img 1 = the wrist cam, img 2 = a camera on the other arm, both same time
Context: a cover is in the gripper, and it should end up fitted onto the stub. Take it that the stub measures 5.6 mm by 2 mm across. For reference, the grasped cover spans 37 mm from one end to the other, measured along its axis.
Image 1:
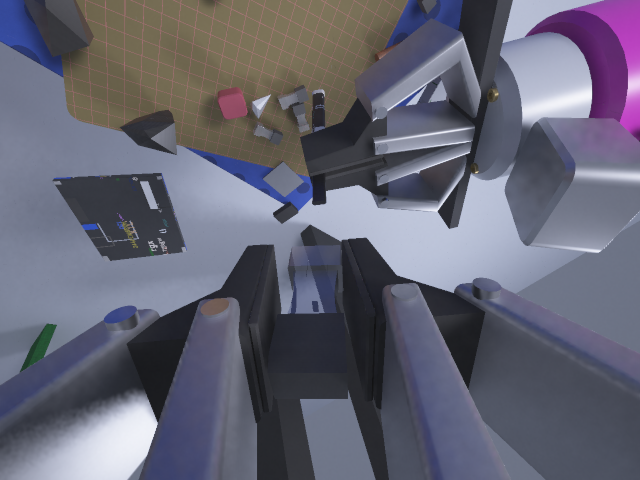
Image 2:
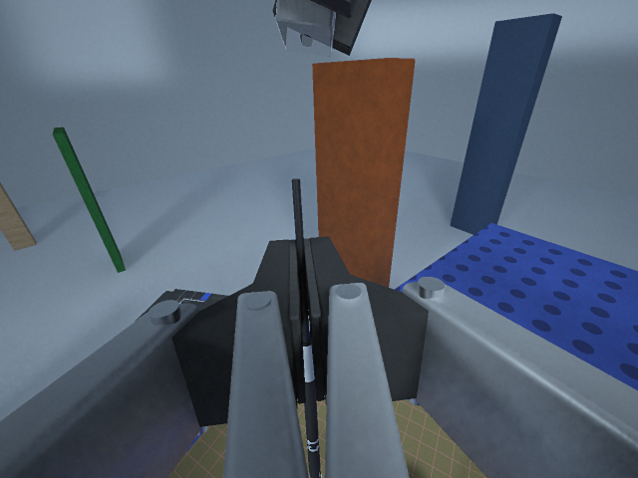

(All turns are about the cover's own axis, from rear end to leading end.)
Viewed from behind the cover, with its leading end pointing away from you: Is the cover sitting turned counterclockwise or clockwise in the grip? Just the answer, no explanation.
counterclockwise

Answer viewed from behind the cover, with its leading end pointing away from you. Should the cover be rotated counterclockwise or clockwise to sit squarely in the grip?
clockwise
